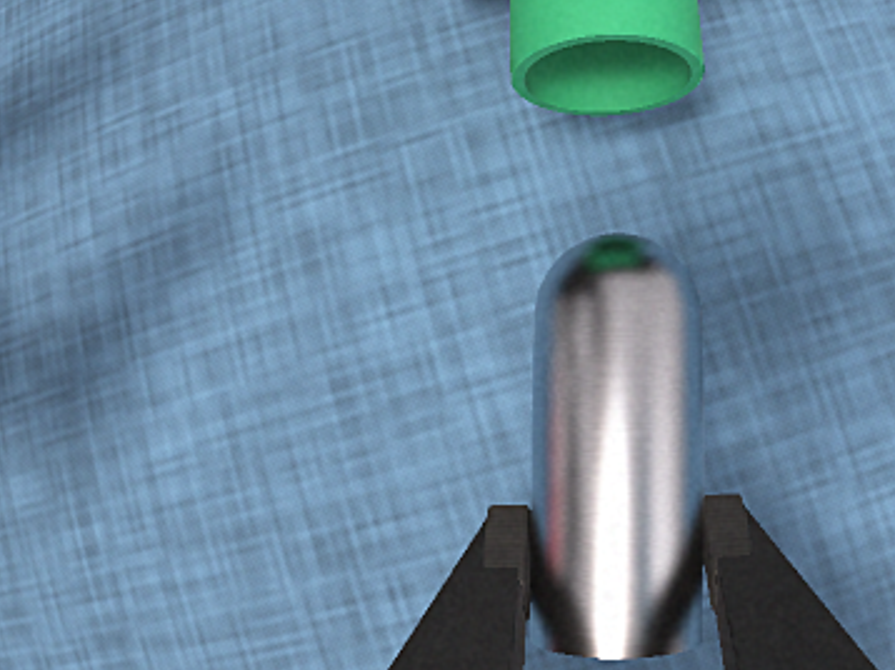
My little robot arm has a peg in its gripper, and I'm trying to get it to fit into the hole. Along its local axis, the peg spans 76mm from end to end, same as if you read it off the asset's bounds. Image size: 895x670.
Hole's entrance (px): [607, 79]
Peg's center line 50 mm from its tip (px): [617, 502]
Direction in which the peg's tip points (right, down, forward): [0.01, -0.98, 0.20]
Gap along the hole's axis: 32.7 mm
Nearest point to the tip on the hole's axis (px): [616, 235]
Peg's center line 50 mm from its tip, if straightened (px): [632, 502]
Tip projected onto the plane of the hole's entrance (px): [610, 81]
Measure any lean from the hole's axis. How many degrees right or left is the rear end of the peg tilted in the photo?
3° left.
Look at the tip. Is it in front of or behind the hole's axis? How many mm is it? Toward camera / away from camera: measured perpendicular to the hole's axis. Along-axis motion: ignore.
Behind, 1.2 mm
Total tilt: 3°
